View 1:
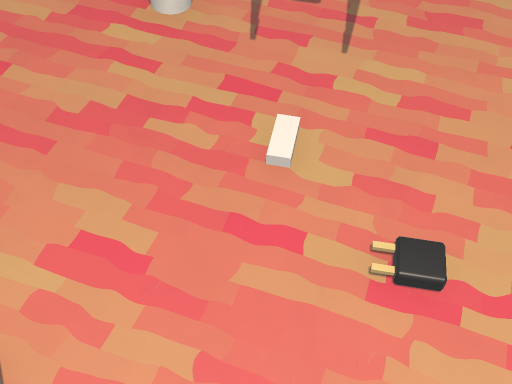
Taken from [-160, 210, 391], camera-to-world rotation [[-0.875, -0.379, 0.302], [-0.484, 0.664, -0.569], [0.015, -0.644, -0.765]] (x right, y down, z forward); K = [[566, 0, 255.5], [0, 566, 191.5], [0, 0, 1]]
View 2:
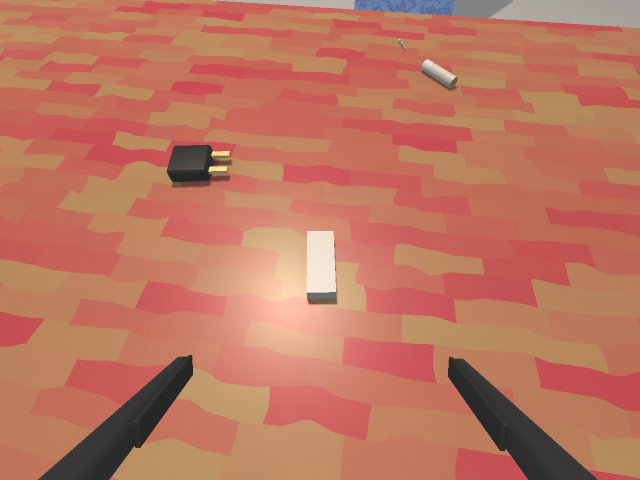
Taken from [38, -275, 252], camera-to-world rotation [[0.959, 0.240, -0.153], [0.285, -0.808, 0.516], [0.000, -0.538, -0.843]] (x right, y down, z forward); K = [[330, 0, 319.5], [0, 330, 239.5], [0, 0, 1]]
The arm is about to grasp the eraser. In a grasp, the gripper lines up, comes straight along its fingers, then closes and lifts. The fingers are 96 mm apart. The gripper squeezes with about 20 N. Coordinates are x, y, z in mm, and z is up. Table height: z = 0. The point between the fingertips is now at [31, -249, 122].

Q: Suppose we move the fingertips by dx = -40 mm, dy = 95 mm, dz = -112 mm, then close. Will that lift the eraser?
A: Yes

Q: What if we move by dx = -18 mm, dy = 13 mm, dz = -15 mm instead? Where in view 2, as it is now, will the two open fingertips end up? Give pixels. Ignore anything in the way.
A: [182, 330] and [398, 331]

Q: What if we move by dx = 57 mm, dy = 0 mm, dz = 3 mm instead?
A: [339, 412] and [618, 414]
